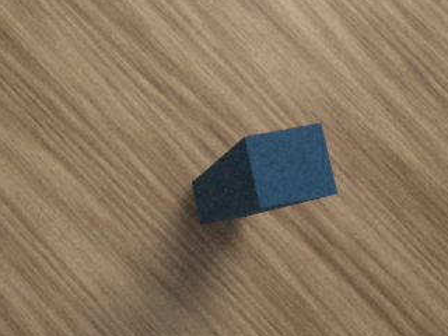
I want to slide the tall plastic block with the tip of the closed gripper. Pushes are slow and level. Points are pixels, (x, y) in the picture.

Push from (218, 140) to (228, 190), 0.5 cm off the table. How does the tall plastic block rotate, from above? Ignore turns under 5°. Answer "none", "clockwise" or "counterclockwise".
clockwise
